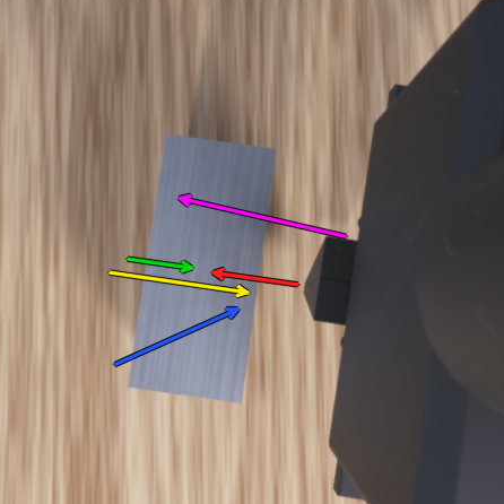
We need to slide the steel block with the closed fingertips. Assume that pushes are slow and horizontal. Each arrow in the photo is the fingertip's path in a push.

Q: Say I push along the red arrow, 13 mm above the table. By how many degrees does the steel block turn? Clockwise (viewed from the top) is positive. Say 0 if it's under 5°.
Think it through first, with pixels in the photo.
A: The push goes from [297, 284] to [213, 272].
In the photo, it goes mostly left.
The center of mass is at [206, 270].
The push's line passes through the center of mass.
Pushing left, through the center of mass, slides it with almost no turn.
Answer: 0
